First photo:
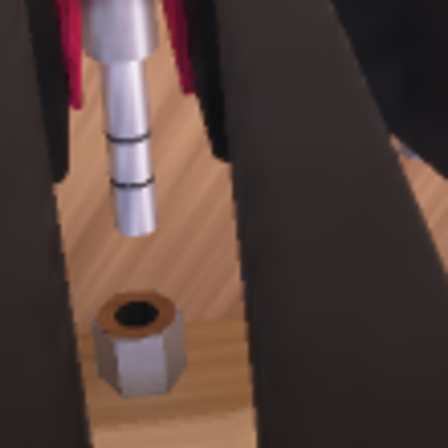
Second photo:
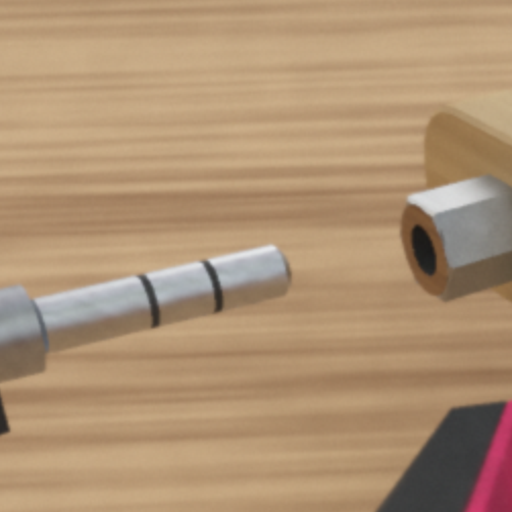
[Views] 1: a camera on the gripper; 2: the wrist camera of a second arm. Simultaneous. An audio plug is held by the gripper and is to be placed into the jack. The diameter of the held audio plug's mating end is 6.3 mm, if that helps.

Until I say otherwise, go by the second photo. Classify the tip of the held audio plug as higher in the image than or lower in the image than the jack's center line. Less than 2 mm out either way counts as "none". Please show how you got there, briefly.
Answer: Leading end at (284, 269), jack at (423, 250)
Gap along the axis ≈ 18.0 mm
Pushed straight in, it lands at (416, 231)
Its miss has a component of 20.0 px toward the top of the picture
Scale that way ≈ 7.98 px/mm
Offset = 20.0 / 7.98 = 2.5 mm
Answer: higher
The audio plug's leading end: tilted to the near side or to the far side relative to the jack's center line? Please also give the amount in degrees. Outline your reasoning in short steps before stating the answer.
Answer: Leading end at (284, 269)
30 mm back along its center line: (30, 328)
If it were straight, that would be at (34, 340)
The difference has a component of 0.1 px to the far side
At about 1.78 px/mm, that's 0.1 / 1.78 = 0.1 mm
Its back end leans asin(0.1 / 30) = 0° that way
Answer: 0°
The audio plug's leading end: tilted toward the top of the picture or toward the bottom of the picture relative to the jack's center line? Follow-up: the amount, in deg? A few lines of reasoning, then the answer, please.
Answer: Leading end at (284, 269)
30 mm back along its center line: (30, 328)
If it were straight, that would be at (34, 340)
The difference has a component of 12.2 px toward the top of the picture
At about 9.08 px/mm, that's 12.2 / 9.08 = 1.3 mm
Its back end leans asin(1.3 / 30) = 2° that way, so its leading end points toward the bottom of the picture
Answer: down, 2°
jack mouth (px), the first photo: (136, 314)
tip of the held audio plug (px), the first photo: (136, 227)
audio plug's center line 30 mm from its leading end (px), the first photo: (120, 45)
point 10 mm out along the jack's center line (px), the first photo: (130, 264)
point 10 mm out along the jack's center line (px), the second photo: (352, 271)
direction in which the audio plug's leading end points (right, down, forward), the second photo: [0.82, -0.26, 0.51]
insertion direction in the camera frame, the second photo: [0.81, -0.30, 0.50]
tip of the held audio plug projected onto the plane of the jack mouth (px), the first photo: (146, 321)
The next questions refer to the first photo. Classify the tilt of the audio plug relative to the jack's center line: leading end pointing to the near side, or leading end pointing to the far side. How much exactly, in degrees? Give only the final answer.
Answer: far side, 2°
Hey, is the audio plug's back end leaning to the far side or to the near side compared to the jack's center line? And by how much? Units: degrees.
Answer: near side, 2°
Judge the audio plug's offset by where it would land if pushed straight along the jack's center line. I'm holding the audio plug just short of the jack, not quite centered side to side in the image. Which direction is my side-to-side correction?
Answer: Leftward.
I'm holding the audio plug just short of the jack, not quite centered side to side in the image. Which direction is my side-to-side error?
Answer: Rightward.
